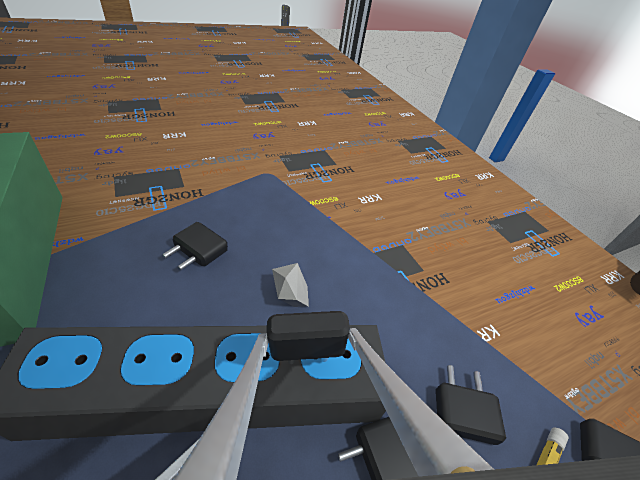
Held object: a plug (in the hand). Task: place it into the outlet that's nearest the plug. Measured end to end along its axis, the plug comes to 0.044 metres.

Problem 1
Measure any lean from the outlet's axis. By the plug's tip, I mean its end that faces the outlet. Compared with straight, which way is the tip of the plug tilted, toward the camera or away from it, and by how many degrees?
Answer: Away from the camera, 4.4°
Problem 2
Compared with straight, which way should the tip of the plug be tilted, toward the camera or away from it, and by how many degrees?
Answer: Toward the camera, 4.4°
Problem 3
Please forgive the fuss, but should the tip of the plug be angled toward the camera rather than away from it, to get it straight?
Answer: Yes
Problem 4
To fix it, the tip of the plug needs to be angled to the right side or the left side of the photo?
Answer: It needs to be angled to the left side.
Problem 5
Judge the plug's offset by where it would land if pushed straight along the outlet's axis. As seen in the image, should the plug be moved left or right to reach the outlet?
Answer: Right
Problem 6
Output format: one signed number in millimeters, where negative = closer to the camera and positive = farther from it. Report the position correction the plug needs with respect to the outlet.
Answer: 8.7
